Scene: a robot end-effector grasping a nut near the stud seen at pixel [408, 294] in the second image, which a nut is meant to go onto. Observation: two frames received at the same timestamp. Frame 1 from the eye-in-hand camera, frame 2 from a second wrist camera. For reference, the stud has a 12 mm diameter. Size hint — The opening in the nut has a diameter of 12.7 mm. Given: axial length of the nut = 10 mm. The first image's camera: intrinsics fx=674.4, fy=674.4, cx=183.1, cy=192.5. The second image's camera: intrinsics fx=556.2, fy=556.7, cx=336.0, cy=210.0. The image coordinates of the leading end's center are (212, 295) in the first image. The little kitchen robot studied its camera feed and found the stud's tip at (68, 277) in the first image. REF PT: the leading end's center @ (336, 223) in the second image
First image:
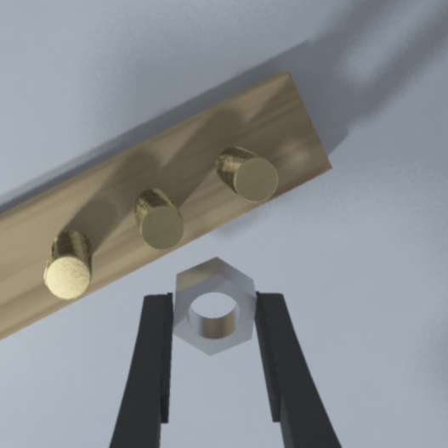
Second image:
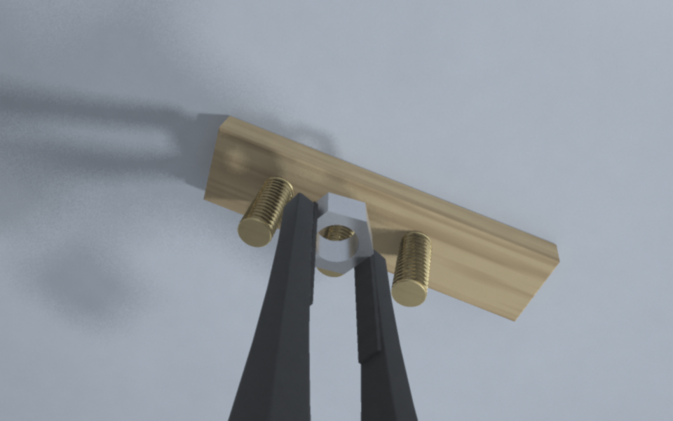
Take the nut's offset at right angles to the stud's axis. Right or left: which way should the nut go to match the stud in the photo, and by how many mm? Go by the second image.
Right, 26.7 mm
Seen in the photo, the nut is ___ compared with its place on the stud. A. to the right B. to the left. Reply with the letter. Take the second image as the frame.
B
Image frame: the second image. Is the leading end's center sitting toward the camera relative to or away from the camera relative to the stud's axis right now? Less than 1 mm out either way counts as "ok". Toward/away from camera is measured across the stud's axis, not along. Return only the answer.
toward
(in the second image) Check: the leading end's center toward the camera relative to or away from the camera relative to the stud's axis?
toward
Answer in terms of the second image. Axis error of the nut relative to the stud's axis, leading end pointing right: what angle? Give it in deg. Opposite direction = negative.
-11
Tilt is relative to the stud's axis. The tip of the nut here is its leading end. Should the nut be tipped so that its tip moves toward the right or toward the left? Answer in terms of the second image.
Its tip should move toward the right.
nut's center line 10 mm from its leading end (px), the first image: (214, 315)
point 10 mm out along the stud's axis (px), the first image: (66, 290)
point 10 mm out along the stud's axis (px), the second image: (405, 315)
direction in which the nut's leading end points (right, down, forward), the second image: [0.00, -0.53, 0.85]
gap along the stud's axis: 0.0057 m
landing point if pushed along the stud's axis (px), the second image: (340, 213)
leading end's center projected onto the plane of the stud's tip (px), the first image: (209, 288)
